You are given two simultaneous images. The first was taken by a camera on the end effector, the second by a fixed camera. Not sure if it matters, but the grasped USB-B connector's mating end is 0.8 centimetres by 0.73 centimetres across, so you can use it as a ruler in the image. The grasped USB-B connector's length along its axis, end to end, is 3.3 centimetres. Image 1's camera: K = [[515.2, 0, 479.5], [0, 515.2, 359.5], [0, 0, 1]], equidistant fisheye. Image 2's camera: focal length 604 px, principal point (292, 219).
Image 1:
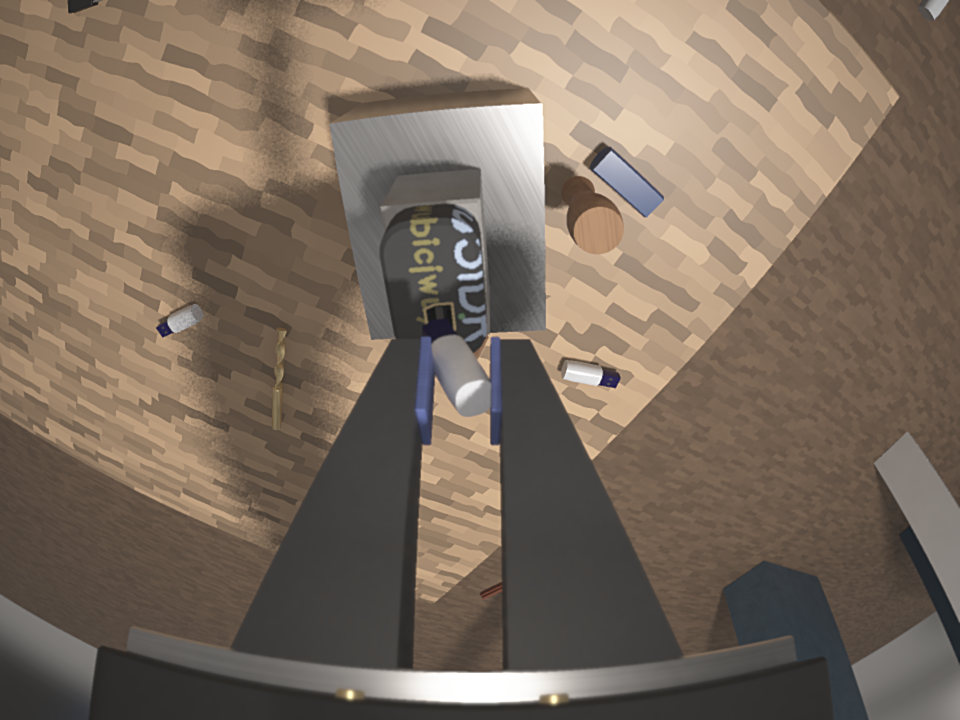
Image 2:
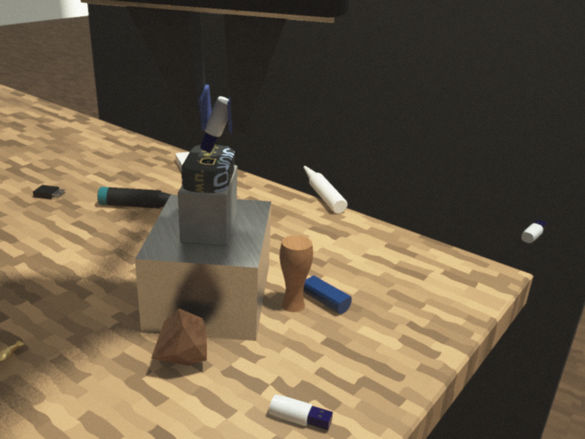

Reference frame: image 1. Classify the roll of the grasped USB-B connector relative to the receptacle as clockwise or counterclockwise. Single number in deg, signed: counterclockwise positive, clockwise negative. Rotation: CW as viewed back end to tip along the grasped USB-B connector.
-4

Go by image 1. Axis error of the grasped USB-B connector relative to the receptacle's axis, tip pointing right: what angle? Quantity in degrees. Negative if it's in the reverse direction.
-21

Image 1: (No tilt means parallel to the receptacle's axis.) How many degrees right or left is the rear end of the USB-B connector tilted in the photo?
21° right.

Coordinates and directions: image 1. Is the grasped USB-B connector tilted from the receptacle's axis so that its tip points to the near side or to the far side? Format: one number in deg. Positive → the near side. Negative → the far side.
-6

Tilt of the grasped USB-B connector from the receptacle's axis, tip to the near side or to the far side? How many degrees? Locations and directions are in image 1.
Far side, 6°

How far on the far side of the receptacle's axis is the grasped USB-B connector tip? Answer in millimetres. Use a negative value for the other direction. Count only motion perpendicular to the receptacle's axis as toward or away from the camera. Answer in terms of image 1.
0.2

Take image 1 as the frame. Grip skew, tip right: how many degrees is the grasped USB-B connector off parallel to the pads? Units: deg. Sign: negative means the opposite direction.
-21

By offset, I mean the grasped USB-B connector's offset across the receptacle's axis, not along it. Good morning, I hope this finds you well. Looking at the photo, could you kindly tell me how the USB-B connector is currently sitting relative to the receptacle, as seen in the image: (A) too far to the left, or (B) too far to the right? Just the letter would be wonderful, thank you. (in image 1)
A
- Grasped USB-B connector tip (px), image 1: (434, 331)
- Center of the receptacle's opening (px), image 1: (439, 317)
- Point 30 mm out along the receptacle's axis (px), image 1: (431, 379)
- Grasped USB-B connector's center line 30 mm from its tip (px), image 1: (470, 390)
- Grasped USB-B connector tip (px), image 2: (206, 149)
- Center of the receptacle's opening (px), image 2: (207, 161)
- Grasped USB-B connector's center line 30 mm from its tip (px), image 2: (223, 106)
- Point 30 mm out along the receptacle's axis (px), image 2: (206, 114)
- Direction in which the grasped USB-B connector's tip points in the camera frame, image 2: [-0.41, 0.81, 0.42]
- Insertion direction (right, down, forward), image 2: [-0.05, 0.89, 0.46]
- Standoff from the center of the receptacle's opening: 8.0 mm
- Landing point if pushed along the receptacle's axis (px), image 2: (206, 161)
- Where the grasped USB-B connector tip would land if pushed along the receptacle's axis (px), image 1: (436, 317)

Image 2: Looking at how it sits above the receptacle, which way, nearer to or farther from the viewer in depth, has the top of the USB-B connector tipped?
Toward the viewer

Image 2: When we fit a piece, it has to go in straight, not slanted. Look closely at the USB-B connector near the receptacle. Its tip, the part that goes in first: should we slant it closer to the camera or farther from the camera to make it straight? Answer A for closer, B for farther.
A
